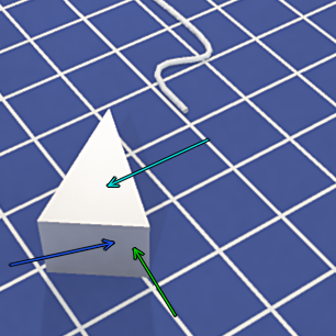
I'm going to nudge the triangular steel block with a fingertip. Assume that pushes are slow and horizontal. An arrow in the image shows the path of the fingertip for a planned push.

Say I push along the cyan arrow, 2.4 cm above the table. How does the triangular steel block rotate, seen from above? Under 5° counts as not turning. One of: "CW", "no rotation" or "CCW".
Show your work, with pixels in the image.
The push goes from (207, 139) to (108, 185).
In the image, it goes mostly left.
The center of mass is at (100, 209). Projected to the push's height, it's at (100, 204).
The push's line passes above the center of mass.
Pushing left, above the center of mass, turns it counterclockwise.
Answer: CCW
